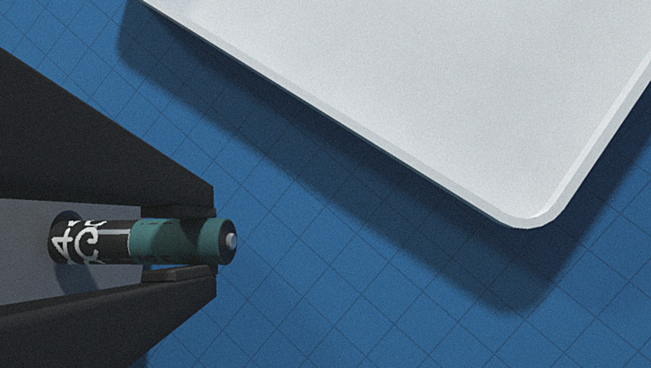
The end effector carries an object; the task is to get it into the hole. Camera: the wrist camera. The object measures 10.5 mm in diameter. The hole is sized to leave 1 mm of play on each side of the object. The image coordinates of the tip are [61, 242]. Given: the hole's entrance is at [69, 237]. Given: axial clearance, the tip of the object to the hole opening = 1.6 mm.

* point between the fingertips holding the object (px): [202, 241]
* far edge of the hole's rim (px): [85, 236]
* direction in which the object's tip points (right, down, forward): [-0.97, 0.03, 0.25]
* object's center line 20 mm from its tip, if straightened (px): [134, 238]
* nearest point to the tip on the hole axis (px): [74, 237]
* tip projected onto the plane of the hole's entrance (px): [56, 242]
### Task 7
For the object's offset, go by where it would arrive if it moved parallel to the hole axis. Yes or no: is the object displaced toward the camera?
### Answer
Yes
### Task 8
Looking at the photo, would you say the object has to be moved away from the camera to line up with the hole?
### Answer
Yes
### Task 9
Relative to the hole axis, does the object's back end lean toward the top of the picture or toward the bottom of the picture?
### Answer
down
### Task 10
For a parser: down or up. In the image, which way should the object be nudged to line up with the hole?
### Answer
up
